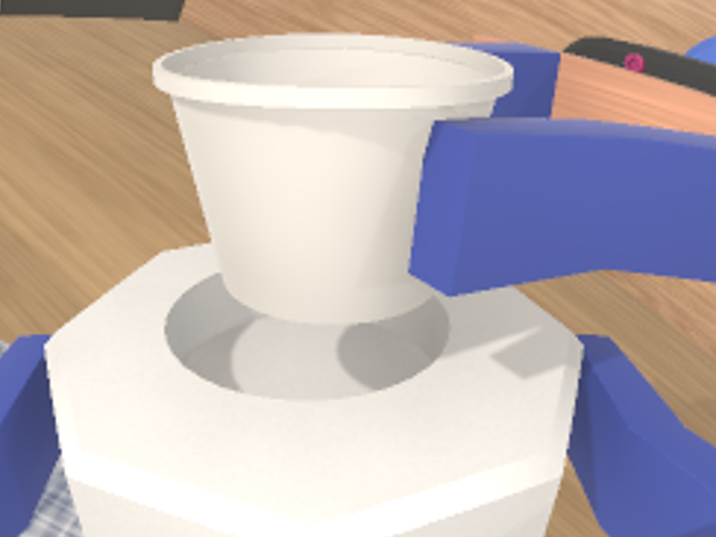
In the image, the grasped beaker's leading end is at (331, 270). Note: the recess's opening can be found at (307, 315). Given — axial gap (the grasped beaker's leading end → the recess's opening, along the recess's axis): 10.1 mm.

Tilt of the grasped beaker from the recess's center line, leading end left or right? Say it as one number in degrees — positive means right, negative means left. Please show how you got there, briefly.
Leading end at (331, 270)
20 mm back along its center line: (332, 127)
If it were straight, that would be at (332, 127)
The difference has a component of 0.0 px left
At about 8.13 px/mm, that's 0.0 / 8.13 = 0.0 mm
Its tail end leans asin(0.0 / 20) = 0° that way
Final answer: 0

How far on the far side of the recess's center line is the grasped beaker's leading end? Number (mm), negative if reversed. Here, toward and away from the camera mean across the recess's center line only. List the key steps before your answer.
Leading end at (331, 270), recess at (307, 315)
Gap along the axis ≈ 10.1 mm
Pushed straight in, it lands at (330, 333)
Its miss has a component of 18.0 px toward the camera
Scale that way ≈ 3.46 px/mm
Offset = 18.0 / 3.46 = 5.2 mm
Final answer: -5.2

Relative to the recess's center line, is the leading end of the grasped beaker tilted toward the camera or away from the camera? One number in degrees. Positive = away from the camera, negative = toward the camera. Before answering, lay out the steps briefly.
If it were straight, the grasped beaker would be seen about 64° from end-on
It's seen about 64° from end-on
Its tail end leans 64 - 64 = 0°
Final answer: 0

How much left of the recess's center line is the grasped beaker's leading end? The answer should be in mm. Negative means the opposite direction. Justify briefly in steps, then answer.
Leading end at (331, 270), recess at (307, 315)
Gap along the axis ≈ 10.1 mm
Pushed straight in, it lands at (330, 333)
Its miss has a component of 22.8 px right
Scale that way ≈ 6.87 px/mm
Offset = 22.8 / 6.87 = 3.3 mm
Final answer: -3.3

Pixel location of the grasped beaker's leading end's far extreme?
(329, 228)

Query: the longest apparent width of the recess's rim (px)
285 px

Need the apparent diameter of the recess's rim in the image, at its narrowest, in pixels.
144 px

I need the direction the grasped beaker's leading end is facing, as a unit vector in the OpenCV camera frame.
[0.00, 0.80, 0.60]

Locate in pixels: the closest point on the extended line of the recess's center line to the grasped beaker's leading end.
(307, 254)
